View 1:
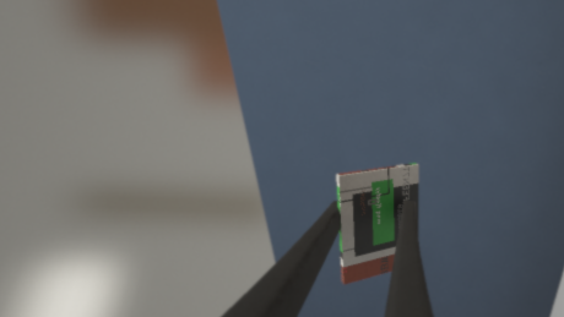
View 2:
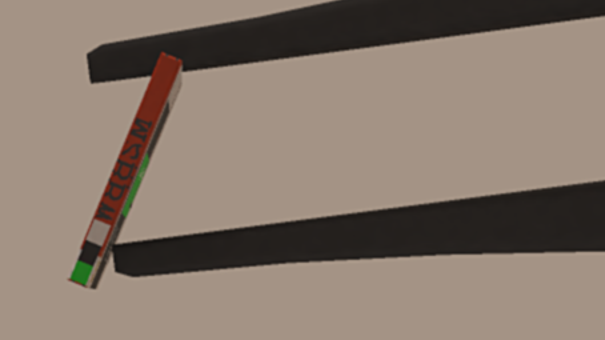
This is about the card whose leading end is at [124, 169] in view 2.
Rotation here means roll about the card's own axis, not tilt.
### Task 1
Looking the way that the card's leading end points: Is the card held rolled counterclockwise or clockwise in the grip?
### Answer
Counterclockwise

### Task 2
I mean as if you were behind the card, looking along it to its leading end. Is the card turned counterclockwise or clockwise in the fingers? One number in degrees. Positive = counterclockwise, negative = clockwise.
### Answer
30
